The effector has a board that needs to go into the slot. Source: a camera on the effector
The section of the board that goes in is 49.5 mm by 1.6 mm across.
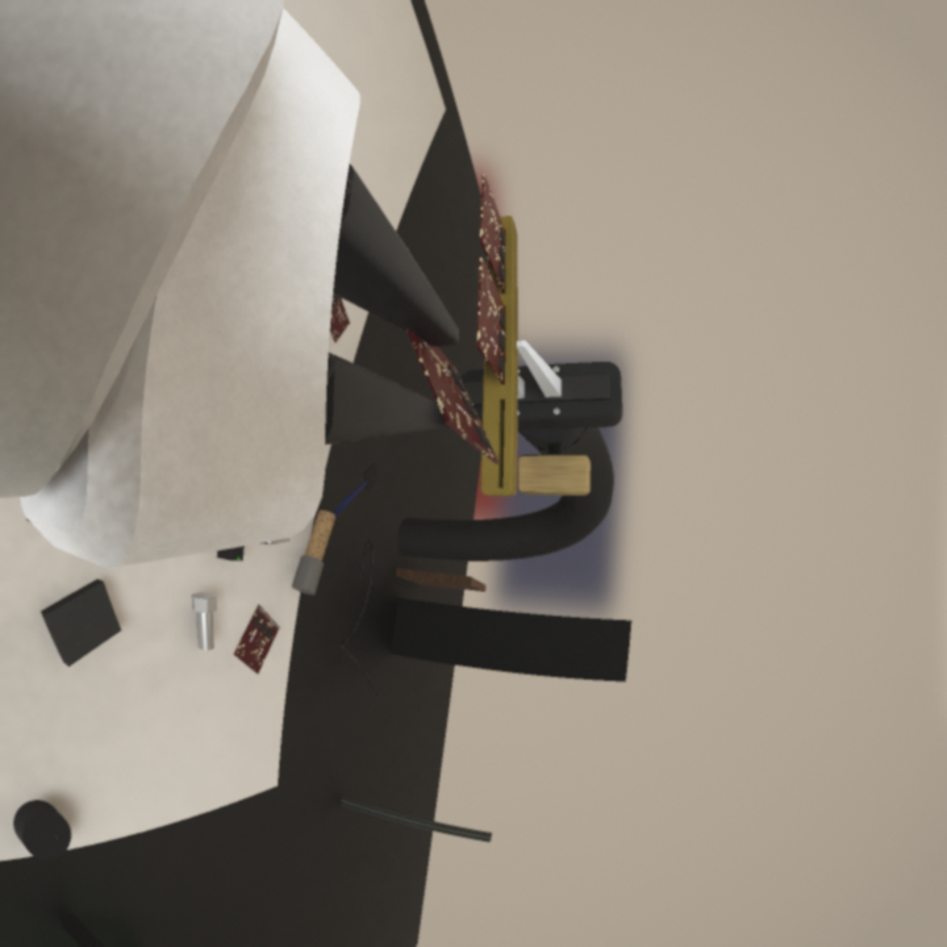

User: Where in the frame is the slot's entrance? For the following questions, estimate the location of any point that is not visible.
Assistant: (501, 442)
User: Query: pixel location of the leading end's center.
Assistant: (474, 414)
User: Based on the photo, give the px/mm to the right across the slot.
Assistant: 1.8
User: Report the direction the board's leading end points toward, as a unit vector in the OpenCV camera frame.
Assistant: [0.28, 0.17, 0.95]
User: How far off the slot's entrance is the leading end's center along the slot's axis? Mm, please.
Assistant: Unclear when looking along the axis: roughly 55 to 81 mm. A look from the side would settle it.
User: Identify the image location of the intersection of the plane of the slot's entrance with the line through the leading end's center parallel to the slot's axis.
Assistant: (501, 438)
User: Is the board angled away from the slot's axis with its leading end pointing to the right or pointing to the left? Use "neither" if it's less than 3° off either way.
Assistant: neither
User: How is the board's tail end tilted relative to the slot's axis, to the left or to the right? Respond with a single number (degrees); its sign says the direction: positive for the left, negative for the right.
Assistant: 1.3
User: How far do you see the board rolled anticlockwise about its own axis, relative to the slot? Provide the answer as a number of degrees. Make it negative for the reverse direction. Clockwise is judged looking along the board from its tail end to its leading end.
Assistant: 26.5
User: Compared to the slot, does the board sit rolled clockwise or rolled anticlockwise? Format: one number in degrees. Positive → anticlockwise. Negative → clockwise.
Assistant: 26.5
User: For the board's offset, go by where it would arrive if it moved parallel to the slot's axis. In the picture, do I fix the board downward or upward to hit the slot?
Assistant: Fix it downward in the picture.
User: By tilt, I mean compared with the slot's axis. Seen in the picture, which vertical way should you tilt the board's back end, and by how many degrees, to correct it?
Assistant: Down, 4.0°
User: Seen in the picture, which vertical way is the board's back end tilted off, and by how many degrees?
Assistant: Up, 4.0°
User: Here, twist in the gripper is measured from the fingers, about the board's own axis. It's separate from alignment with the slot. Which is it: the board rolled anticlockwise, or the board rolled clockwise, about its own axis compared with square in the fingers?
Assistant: Anticlockwise
